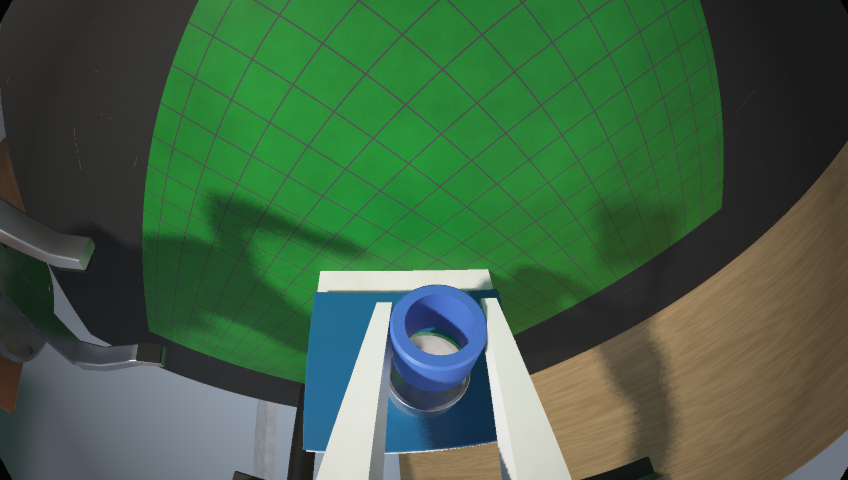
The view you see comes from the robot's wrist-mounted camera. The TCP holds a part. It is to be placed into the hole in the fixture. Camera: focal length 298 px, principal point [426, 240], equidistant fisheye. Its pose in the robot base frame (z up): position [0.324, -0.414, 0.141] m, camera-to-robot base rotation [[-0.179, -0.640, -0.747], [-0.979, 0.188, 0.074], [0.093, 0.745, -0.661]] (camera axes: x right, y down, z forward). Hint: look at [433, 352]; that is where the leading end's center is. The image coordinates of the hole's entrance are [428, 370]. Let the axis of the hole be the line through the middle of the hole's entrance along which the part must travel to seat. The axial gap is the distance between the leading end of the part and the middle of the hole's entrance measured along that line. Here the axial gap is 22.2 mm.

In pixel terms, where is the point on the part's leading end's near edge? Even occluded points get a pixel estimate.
[420, 388]
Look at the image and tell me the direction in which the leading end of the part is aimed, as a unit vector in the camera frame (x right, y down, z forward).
[-0.06, 0.70, 0.72]
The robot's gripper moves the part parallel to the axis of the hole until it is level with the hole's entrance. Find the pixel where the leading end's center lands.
[428, 368]
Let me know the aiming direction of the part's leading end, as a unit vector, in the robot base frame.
[-0.97, 0.24, 0.04]
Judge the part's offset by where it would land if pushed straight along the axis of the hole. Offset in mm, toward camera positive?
-0.9 mm
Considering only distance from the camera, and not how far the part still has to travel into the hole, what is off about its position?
It is too far from the camera
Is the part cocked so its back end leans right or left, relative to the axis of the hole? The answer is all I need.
left
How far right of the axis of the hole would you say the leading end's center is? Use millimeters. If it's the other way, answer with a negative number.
-0.4
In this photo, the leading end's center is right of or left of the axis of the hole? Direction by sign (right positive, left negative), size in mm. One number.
-0.4
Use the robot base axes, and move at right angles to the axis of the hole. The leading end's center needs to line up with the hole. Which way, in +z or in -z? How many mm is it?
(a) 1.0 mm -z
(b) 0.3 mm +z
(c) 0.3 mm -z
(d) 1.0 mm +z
d
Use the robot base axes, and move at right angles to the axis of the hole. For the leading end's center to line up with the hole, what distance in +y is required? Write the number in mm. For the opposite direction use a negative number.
0.0
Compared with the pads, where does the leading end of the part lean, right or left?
left
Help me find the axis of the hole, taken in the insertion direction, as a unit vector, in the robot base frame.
[-0.96, 0.28, 0.00]
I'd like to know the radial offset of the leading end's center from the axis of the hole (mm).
1.0
